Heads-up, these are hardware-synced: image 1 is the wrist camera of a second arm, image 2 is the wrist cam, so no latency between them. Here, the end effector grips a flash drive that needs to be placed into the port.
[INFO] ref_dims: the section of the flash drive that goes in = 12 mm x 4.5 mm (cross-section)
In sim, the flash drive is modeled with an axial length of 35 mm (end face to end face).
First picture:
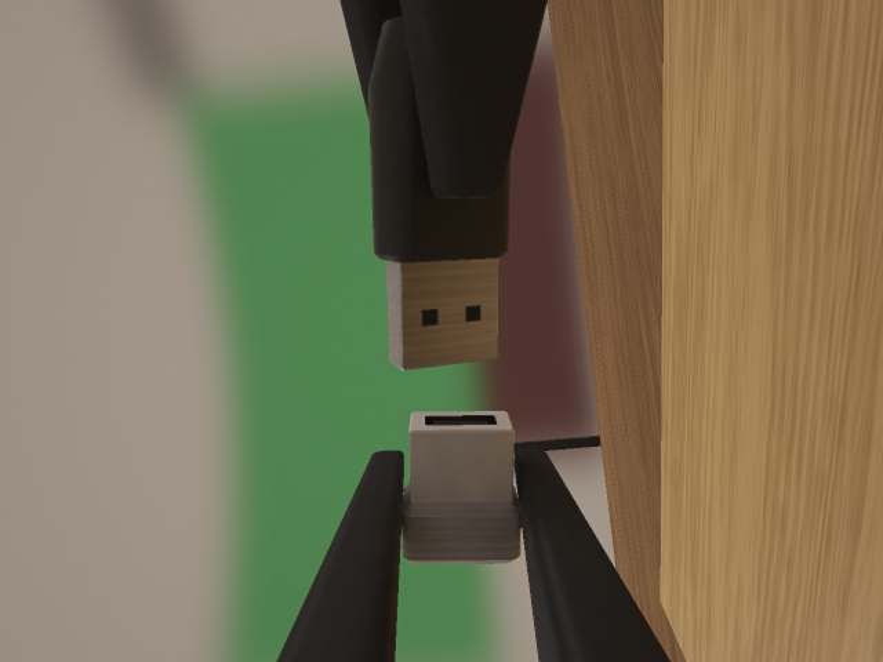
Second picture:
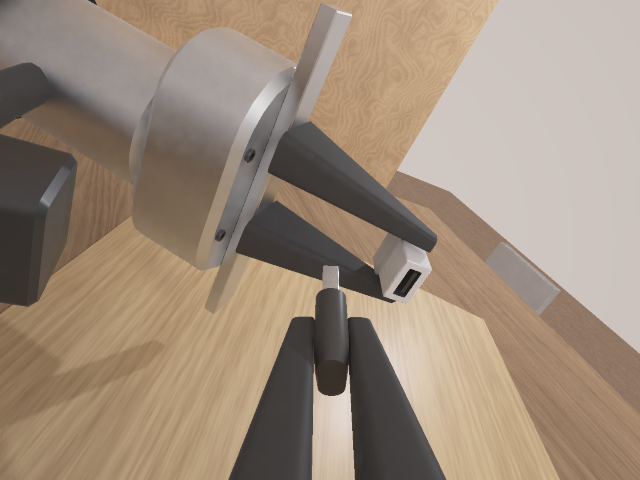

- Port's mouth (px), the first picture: (460, 420)
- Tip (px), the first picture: (443, 360)
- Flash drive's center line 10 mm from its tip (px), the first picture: (443, 274)
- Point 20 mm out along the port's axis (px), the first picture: (460, 307)
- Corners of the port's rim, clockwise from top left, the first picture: (425, 415), (494, 415), (497, 424), (424, 425)
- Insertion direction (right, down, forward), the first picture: [0.00, 0.98, 0.19]
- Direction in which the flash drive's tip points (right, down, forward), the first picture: [0.01, 0.98, 0.20]
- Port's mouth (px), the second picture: (407, 283)
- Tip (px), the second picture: (330, 281)
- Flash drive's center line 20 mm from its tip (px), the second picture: (331, 329)
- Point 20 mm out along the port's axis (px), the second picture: (418, 323)
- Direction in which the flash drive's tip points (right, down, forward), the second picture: [0.01, -0.54, 0.84]
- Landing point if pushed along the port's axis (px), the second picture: (329, 246)
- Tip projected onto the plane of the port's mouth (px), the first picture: (444, 508)
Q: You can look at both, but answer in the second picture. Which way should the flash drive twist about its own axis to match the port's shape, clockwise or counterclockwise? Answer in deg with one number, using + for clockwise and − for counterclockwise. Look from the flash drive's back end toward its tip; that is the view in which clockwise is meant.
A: 24
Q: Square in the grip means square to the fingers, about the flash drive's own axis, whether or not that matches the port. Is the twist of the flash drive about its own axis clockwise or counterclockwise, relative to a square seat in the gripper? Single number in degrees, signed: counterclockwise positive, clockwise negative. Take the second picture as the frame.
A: 1
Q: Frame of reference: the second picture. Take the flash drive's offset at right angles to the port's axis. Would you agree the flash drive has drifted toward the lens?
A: Yes
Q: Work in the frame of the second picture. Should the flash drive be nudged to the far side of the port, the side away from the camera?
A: Yes
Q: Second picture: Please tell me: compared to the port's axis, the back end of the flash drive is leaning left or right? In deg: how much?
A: 1° left
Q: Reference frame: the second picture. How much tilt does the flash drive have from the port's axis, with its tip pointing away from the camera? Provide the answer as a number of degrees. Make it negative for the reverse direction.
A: 1
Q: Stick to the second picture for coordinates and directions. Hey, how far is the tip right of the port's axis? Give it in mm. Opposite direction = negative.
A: -24.2
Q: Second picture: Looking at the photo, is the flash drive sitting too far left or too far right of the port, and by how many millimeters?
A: Too far left, 24.2 mm
